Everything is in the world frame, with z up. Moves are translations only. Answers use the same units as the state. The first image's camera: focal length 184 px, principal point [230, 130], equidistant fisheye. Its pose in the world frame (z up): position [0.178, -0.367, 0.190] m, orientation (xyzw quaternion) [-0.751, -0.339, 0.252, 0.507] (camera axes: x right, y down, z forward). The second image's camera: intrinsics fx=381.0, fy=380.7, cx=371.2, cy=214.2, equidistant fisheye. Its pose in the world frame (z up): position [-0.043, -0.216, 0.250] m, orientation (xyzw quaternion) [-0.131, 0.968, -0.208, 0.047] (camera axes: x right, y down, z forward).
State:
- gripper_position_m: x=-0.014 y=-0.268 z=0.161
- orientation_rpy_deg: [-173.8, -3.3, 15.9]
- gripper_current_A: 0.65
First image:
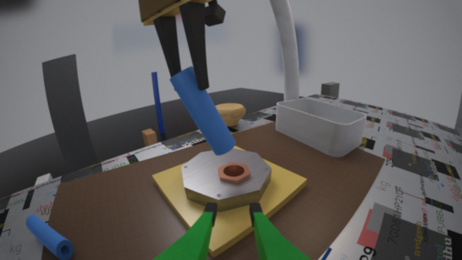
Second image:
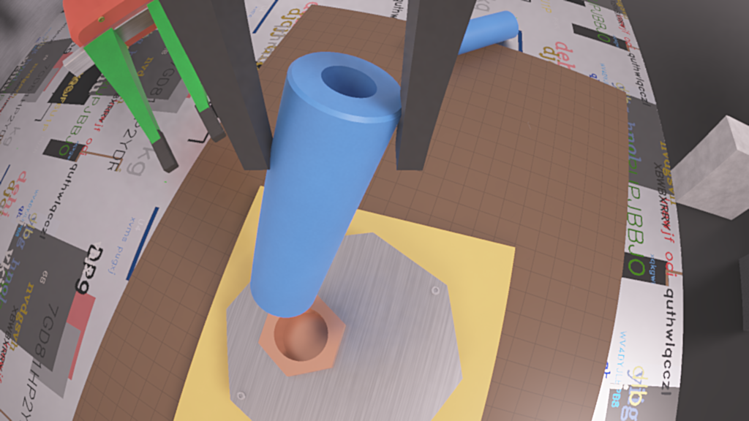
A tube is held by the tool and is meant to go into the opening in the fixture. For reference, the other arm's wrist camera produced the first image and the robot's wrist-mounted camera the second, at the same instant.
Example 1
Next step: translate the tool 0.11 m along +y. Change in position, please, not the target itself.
x=0.000 y=0.110 z=0.000
